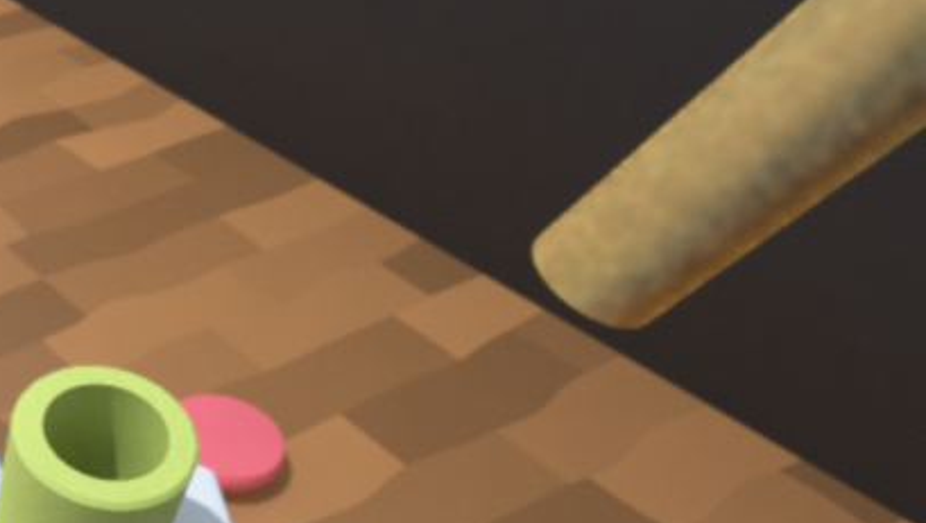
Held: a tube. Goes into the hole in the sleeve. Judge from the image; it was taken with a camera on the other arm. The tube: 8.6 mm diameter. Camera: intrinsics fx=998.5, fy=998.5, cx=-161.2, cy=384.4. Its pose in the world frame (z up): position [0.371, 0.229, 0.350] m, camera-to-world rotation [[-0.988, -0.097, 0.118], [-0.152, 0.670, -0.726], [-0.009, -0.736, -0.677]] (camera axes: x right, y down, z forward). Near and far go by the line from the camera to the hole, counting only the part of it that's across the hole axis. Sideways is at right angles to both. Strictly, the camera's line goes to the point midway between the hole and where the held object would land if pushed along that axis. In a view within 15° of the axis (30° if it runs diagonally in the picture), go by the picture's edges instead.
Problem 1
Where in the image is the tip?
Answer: (593, 277)
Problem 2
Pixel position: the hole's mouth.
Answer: (105, 430)
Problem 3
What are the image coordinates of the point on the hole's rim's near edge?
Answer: (77, 471)
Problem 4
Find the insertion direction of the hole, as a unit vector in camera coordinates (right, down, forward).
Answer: [0.01, 0.67, 0.74]
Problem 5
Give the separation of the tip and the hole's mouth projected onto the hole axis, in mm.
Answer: 12.3 mm
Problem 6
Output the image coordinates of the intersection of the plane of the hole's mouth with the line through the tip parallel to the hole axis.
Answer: (504, 397)
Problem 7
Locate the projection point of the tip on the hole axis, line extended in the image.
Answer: (141, 312)
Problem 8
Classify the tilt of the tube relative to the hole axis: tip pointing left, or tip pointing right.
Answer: left
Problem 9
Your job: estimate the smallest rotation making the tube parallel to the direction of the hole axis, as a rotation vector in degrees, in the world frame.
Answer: [6, 13, -1]
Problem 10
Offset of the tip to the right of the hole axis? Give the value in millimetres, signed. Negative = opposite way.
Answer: 23.6
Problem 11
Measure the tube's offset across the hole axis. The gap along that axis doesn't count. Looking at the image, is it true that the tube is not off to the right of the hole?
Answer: No
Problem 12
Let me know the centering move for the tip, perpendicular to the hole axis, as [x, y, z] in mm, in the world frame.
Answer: [30.4, 7.8, -0.2]
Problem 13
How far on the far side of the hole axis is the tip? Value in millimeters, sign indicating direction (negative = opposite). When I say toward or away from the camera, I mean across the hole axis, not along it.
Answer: 20.8
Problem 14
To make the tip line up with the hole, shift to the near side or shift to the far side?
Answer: near side
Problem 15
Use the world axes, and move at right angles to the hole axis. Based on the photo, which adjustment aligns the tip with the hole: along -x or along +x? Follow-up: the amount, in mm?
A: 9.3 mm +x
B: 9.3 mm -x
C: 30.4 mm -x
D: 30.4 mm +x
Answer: D
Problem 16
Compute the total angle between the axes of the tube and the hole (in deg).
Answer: 13.8°
